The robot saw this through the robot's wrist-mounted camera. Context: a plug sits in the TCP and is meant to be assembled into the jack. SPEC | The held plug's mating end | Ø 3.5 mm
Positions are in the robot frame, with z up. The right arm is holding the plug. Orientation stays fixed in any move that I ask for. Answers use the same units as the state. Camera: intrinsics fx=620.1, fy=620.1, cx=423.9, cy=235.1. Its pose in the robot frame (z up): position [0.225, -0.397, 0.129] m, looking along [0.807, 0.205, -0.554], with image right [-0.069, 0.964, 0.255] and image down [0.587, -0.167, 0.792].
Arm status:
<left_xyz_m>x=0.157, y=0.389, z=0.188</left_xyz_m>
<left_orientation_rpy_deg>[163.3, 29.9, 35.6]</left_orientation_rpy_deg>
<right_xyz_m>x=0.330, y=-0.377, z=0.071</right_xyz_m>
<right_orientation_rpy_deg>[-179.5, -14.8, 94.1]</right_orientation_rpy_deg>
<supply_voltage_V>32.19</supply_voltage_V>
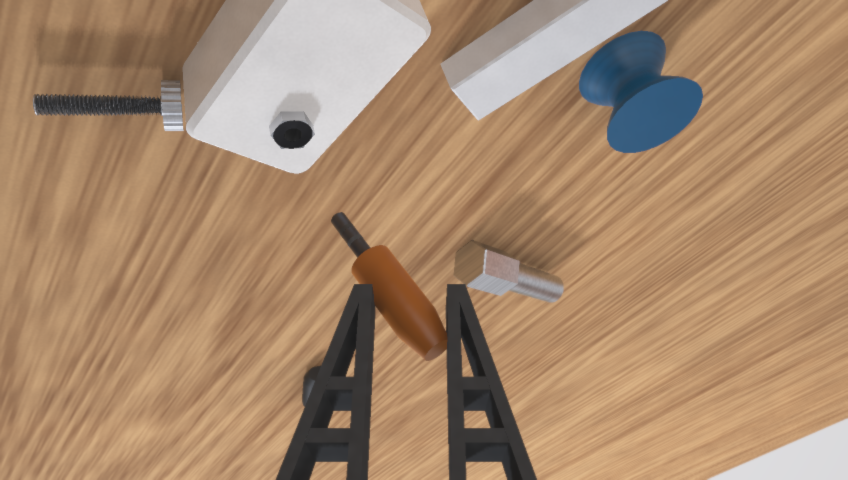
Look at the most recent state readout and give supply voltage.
32.19 V
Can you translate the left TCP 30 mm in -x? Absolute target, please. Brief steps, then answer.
Now at x=0.157, y=0.389, z=0.188
Move by x=-0.030, y=0.000, z=0.000
x: 0.157 - 0.030 = 0.127
y: 0.389 + 0.000 = 0.389
z: 0.188 + 0.000 = 0.188
=> x=0.127, y=0.389, z=0.188
